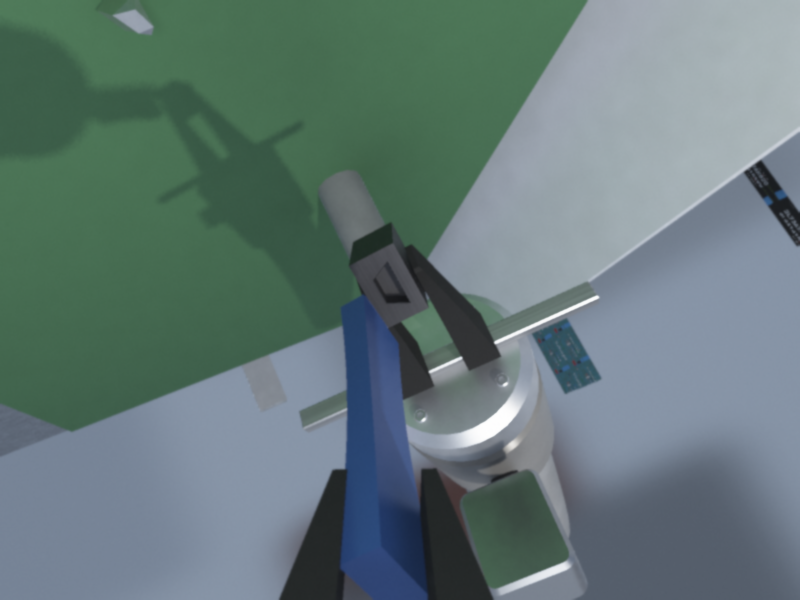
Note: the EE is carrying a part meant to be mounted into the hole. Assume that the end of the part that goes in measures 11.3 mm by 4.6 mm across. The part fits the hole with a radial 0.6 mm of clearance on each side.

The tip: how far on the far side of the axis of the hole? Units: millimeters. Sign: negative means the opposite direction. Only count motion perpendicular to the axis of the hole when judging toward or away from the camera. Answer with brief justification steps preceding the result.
Tip at (369, 314), hole at (389, 287)
Gap along the axis ≈ 8.3 mm
Pushed straight in, it lands at (369, 302)
Its miss has a component of 15.4 px to the far side
Scale that way ≈ 3.39 px/mm
Offset = 15.4 / 3.39 = 4.5 mm
Final answer: 4.5
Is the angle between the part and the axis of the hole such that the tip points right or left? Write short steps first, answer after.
Tip at (369, 314)
50 mm back along its center line: (380, 453)
If it were straight, that would be at (363, 427)
The difference has a component of 17.0 px right
At about 5.61 px/mm, that's 17.0 / 5.61 = 3.0 mm
Its rear end leans asin(3.0 / 50) = 3° that way, so its tip points left
Final answer: left
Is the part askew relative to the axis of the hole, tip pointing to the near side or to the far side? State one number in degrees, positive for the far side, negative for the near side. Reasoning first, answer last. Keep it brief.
Tip at (369, 314)
50 mm back along its center line: (380, 453)
If it were straight, that would be at (363, 427)
The difference has a component of 27.3 px to the far side
At about 4.65 px/mm, that's 27.3 / 4.65 = 5.9 mm
Its rear end leans asin(5.9 / 50) = 7° that way, so its tip points to the near side
Final answer: -7
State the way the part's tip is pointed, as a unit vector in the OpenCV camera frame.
[-0.09, -0.48, 0.87]
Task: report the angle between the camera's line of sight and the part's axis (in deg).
30°
